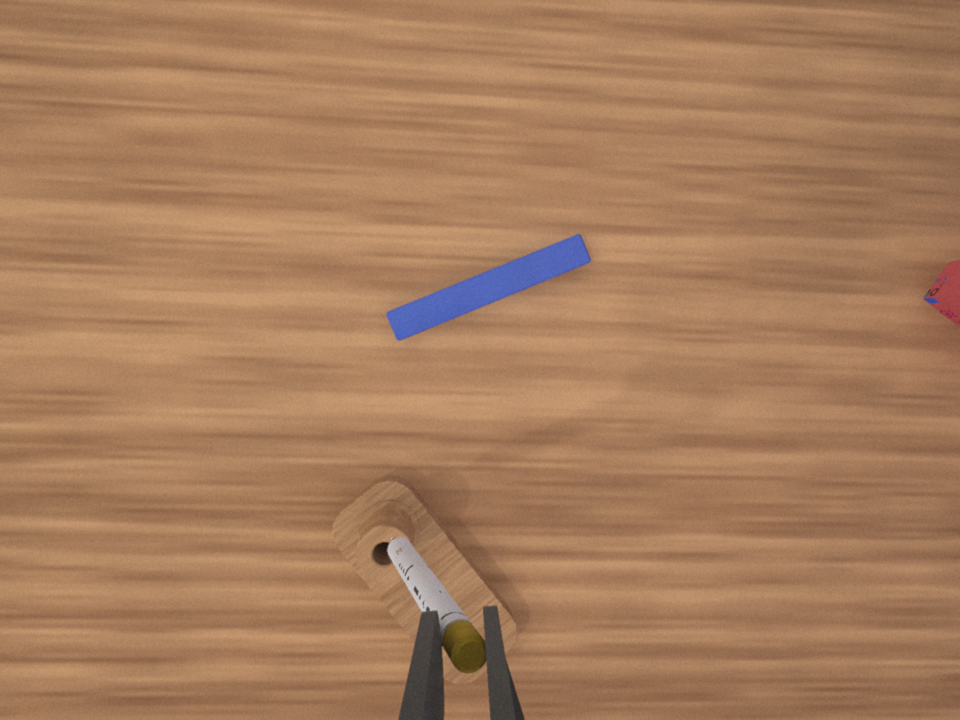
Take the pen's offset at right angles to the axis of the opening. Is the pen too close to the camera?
Yes.
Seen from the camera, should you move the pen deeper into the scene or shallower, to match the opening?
Deeper
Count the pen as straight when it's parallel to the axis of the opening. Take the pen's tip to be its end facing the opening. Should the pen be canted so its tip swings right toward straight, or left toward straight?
Right
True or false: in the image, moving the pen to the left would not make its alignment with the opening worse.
True
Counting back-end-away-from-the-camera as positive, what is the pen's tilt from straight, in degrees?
-3 degrees
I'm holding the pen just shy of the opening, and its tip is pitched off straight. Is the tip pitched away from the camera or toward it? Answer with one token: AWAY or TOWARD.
AWAY
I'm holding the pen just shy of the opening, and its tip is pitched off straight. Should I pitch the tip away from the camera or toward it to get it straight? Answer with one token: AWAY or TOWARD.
TOWARD
